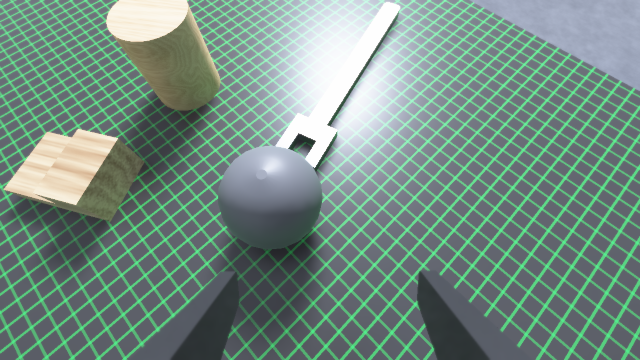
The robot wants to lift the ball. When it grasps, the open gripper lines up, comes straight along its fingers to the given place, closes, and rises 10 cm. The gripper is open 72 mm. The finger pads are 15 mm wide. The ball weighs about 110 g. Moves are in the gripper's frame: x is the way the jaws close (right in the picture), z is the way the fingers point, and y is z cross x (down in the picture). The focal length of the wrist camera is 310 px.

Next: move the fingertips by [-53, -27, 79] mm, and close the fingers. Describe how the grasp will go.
A finger hits the ball on the way in.

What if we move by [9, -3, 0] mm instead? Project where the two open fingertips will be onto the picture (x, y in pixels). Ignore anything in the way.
[259, 279] and [440, 279]

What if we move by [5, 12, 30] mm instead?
[266, 272] and [409, 271]

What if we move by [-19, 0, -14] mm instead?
[174, 310] and [375, 309]

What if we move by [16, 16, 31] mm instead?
[288, 279] and [430, 278]
